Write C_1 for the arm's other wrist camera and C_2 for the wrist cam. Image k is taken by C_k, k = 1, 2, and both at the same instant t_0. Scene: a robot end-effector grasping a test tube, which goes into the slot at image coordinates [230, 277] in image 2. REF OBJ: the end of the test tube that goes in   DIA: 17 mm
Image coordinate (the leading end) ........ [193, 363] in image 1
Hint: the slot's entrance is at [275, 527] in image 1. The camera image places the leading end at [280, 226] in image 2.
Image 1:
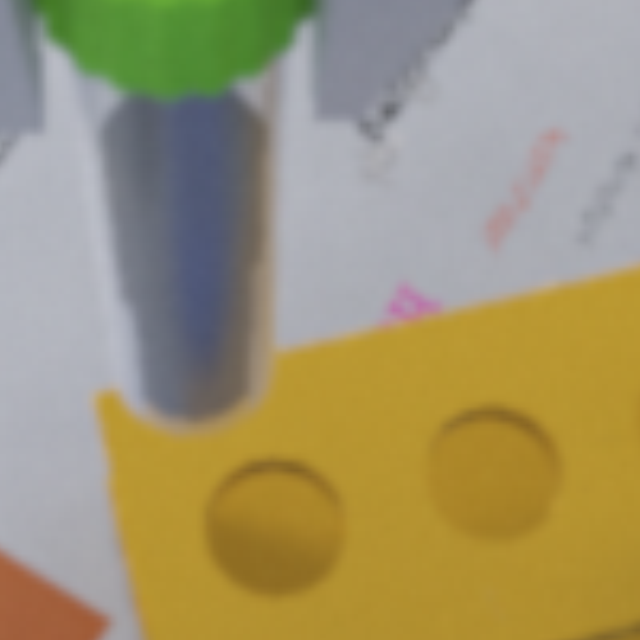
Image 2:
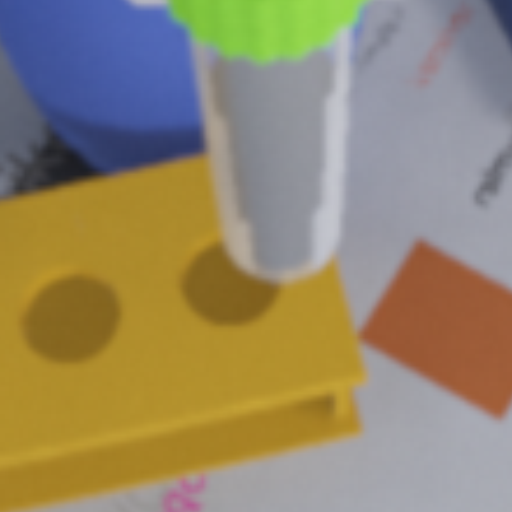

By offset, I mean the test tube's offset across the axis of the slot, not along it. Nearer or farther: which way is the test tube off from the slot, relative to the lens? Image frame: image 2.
Nearer
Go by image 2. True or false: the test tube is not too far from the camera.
True
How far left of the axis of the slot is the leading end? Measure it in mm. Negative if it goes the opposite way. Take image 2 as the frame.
-9.0
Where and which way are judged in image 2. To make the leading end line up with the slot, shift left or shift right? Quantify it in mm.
left, 9.0 mm
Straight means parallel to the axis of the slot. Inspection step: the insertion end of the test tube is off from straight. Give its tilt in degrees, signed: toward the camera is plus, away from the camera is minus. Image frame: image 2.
-2°
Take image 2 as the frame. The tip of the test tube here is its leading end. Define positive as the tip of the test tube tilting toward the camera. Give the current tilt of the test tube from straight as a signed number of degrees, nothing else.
-2
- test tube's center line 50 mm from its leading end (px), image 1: [183, 155]
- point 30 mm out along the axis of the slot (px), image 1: [284, 462]
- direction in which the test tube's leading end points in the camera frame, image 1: [0.01, 0.43, 0.90]
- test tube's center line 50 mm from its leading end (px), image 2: [273, 88]
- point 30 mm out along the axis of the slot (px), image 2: [218, 216]
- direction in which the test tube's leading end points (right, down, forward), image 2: [0.01, 0.43, 0.90]
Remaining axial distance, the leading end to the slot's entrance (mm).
Hard to tell at this size: roughly 35 to 63 mm. A closer look would settle it.
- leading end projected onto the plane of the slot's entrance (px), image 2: [289, 315]
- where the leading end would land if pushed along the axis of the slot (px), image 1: [195, 474]
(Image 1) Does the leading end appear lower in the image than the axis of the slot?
no
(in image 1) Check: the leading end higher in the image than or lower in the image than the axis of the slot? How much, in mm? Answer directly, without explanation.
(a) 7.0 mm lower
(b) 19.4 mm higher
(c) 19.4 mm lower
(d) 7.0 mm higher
d
